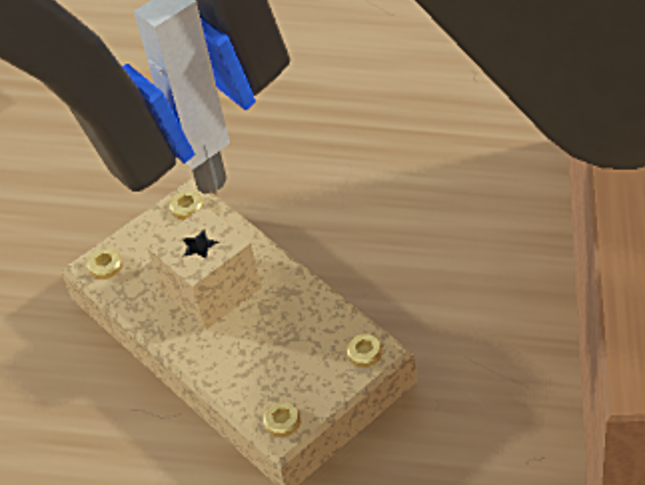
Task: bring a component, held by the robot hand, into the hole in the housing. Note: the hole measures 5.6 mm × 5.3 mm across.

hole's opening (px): [198, 245]
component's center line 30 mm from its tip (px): [173, 40]
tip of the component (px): [212, 188]
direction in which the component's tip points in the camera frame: [0.00, 0.64, 0.77]

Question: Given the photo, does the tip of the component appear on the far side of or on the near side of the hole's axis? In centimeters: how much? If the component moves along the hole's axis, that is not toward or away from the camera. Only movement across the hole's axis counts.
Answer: near side, 0.6 cm

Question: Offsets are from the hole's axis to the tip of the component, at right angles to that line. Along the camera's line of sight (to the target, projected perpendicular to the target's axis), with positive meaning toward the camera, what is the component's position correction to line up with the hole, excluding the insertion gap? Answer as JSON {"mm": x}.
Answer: {"mm": -6}

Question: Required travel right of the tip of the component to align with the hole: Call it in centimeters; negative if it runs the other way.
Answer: -0.4
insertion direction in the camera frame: [0.00, 0.64, 0.77]
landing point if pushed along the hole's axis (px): [232, 266]

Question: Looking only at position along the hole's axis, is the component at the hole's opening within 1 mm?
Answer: no
